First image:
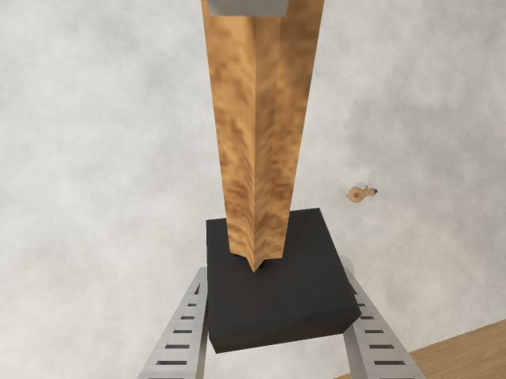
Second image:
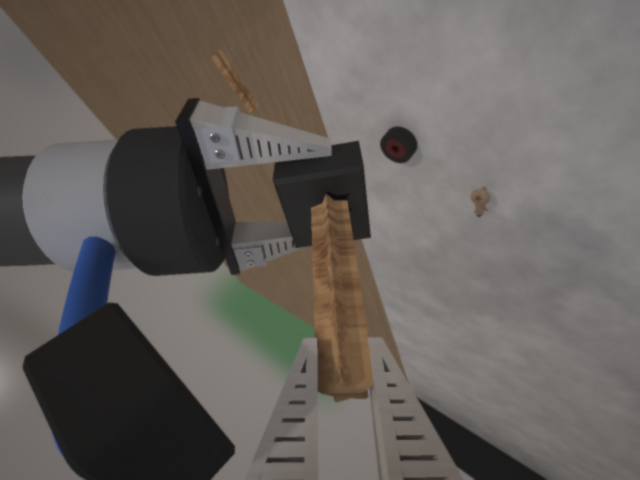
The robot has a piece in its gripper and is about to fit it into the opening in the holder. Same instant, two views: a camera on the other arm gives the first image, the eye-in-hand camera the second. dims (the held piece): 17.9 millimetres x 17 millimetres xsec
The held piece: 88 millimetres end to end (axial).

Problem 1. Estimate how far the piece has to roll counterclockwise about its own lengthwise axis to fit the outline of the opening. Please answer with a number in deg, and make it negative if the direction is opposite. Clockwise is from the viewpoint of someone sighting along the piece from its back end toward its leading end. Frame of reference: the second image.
15
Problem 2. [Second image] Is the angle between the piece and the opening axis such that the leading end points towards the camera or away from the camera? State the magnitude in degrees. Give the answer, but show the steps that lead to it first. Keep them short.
Leading end at [330, 207]
50 mm back along its center line: [337, 290]
If it were straight, that would be at [334, 290]
The difference has a component of 0.2 px towards the camera
At about 1.55 px/mm, that's 0.2 / 1.55 = 0.1 mm
Its back end leans asin(0.1 / 50) = 0° that way
=> 0 deg
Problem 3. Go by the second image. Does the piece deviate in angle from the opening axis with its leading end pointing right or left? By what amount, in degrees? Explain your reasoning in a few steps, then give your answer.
Leading end at [330, 207]
50 mm back along its center line: [337, 290]
If it were straight, that would be at [334, 290]
The difference has a component of 3.1 px right
At about 2.61 px/mm, that's 3.1 / 2.61 = 1.2 mm
Its back end leans asin(1.2 / 50) = 1° that way, so its leading end points left
=> Left, 1 deg
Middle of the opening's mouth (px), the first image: [257, 245]
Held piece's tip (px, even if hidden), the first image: [256, 249]
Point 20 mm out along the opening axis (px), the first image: [258, 212]
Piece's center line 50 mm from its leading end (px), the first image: [259, 125]
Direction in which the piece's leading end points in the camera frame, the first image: [0.00, 0.69, 0.72]
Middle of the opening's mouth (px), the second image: [335, 204]
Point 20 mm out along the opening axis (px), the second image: [337, 232]
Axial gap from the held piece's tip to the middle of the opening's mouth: 2.6 mm
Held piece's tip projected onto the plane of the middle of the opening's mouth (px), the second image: [330, 204]
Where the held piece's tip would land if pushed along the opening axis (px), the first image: [256, 252]
